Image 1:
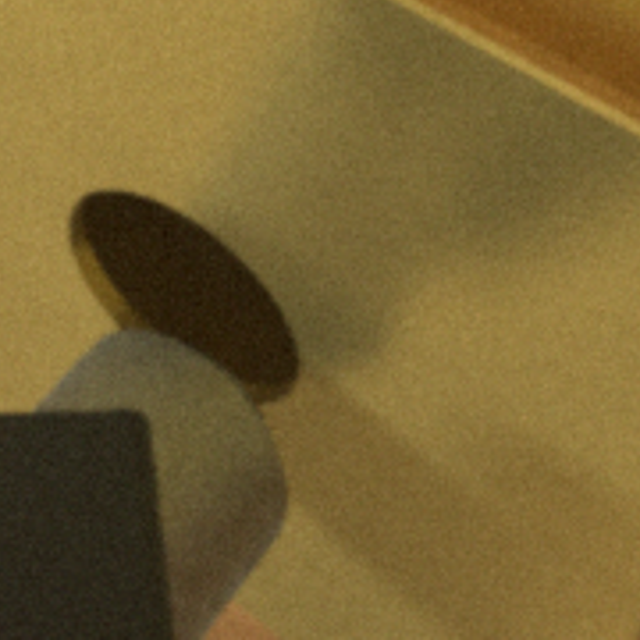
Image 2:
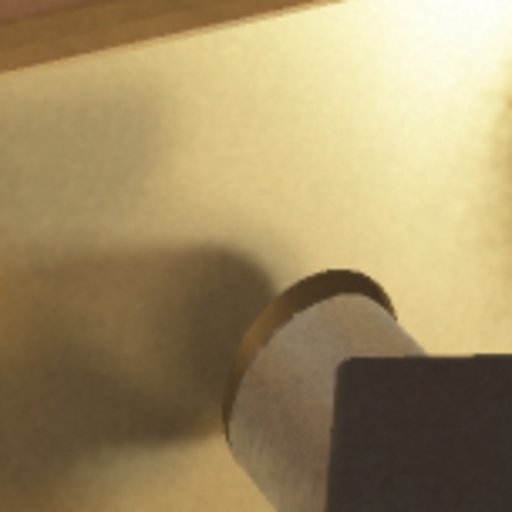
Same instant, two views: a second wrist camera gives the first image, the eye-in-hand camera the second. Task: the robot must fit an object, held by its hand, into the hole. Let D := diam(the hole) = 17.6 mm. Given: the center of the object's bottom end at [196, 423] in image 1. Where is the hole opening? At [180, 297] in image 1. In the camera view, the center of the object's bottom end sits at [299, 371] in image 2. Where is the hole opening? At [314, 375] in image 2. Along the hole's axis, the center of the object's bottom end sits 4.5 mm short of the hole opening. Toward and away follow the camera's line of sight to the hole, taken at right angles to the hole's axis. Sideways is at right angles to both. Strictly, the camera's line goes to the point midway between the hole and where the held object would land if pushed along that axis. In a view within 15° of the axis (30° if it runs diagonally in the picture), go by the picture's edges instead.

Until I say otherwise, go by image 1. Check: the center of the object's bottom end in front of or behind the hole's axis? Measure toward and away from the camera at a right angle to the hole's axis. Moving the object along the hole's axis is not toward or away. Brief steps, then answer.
Image 1: tip at [196, 423], hole at [180, 297]
Image 2: tip at [299, 371], hole at [314, 375]
Let g be the gap along the axis, d the offset away from image 1's camera, and s the offset to the right in image 1
s ≈ 5.1 mm
In image 1 it looks 5.2 mm out along the axis: 0.88 g + 0.48 d - 0.01 s = 5.2
In image 2 it looks 0.4 mm across the axis (down is positive): -0.84 d + 0.55 s = 0.4
Solving: g = 4.4 mm, d = 2.9 mm
=> behind

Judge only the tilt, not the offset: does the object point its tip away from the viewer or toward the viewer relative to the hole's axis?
away

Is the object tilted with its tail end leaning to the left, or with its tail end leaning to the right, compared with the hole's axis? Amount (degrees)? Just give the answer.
5° left

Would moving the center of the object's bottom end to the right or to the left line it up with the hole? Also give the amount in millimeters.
5.1 mm left
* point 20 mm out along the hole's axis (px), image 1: [2, 555]
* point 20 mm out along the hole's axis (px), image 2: [457, 495]
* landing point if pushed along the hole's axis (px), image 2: [271, 346]
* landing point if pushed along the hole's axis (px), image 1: [231, 368]

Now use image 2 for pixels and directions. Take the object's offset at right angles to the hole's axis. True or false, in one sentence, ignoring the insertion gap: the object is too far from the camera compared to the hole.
False, it is not too far from the camera.

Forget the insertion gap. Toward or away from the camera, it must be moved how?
Away from the camera
